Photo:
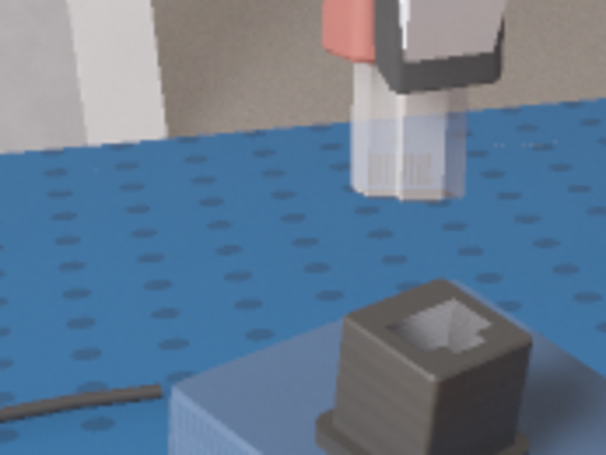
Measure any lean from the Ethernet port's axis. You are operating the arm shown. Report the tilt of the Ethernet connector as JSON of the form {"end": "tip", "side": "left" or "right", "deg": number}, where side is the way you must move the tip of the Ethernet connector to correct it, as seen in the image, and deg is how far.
{"end": "tip", "side": "left", "deg": 6}
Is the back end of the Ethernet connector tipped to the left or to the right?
left
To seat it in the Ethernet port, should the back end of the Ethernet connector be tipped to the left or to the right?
right
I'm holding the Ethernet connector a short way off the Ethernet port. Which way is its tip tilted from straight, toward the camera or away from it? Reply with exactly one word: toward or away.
toward
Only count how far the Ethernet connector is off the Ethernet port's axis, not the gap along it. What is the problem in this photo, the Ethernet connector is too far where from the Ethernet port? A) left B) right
A
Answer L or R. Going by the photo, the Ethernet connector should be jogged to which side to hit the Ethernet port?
R
